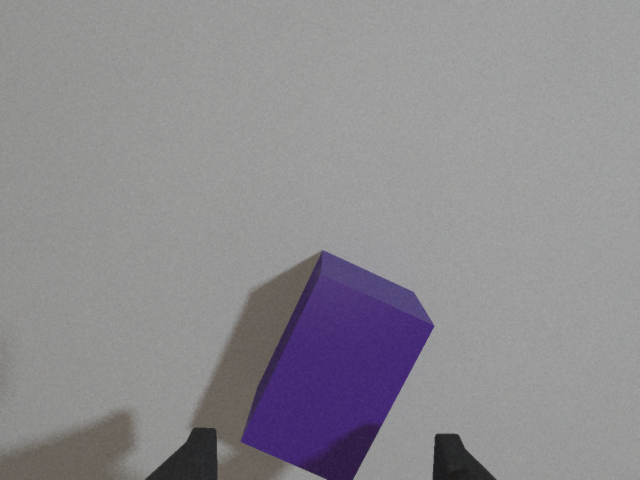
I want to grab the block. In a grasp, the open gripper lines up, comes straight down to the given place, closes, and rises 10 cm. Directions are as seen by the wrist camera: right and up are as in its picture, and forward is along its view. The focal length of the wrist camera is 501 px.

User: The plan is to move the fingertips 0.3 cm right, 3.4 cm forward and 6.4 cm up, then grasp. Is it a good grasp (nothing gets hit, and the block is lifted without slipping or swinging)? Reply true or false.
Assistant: false

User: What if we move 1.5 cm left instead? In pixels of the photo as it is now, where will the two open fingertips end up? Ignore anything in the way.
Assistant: (166, 456) and (381, 461)
